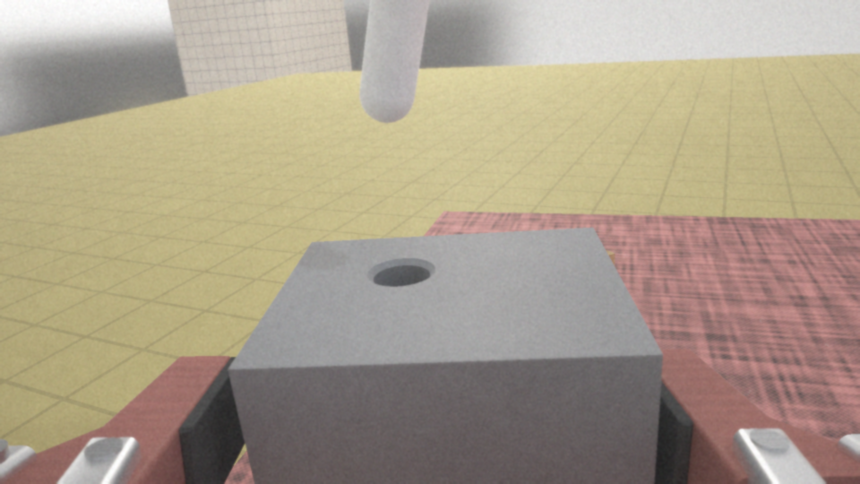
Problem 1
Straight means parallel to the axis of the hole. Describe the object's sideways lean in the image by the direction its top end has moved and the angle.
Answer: Right, 14°
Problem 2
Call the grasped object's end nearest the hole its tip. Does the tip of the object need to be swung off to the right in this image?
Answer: Yes.
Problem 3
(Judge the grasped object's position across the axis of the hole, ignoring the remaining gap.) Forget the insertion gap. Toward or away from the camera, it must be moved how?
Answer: Away from the camera
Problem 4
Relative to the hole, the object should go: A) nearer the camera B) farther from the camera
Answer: B
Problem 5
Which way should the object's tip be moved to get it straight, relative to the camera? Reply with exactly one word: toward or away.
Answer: toward
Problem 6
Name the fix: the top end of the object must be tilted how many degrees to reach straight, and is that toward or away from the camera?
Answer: 3 degrees away from the camera
